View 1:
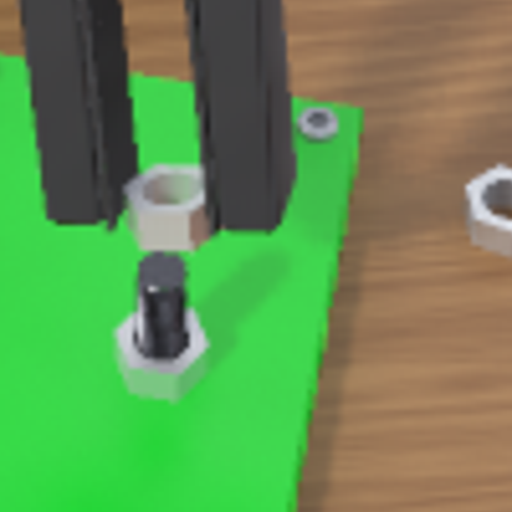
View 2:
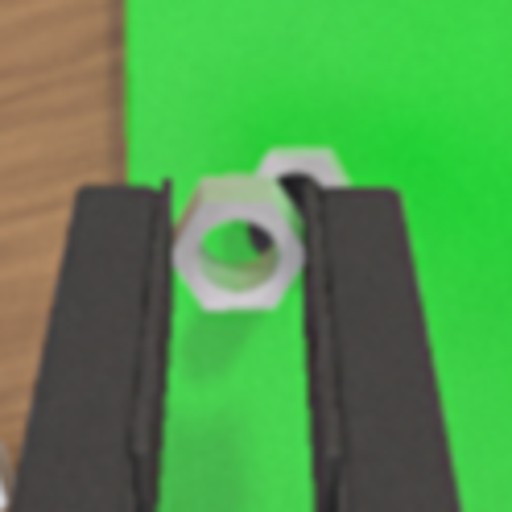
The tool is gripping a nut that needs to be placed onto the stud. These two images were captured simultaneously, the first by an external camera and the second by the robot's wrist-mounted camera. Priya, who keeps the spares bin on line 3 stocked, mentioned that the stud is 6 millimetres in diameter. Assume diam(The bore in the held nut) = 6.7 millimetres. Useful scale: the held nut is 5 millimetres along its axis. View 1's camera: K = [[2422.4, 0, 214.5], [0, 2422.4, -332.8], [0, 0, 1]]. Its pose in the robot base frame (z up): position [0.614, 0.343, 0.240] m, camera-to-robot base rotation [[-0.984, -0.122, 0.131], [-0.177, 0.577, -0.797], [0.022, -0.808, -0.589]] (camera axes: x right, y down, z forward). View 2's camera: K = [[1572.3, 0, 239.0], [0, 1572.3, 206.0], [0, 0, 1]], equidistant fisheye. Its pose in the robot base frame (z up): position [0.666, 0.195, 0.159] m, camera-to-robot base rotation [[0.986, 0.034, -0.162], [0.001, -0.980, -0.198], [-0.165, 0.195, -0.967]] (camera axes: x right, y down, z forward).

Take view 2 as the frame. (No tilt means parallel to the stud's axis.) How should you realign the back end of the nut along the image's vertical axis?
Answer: Tilt it up
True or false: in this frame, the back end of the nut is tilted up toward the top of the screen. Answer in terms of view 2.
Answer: False
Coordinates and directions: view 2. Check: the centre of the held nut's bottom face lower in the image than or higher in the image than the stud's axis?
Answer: Higher
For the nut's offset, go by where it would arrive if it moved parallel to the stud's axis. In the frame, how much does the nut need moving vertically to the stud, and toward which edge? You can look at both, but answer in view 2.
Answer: 2.5 mm, toward the bottom edge
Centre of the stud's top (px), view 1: (162,269)
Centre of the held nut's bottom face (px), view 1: (175,229)
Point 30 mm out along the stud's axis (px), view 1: (165,81)
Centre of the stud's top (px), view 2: (278,232)
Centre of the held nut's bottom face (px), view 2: (238,227)
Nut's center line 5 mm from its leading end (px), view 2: (238,255)
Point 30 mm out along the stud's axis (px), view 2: (217,321)
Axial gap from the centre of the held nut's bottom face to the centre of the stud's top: 0.0100 m
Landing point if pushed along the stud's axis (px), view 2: (257,203)
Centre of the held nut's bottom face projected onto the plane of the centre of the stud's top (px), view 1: (174,289)
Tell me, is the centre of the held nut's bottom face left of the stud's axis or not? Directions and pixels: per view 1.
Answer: No
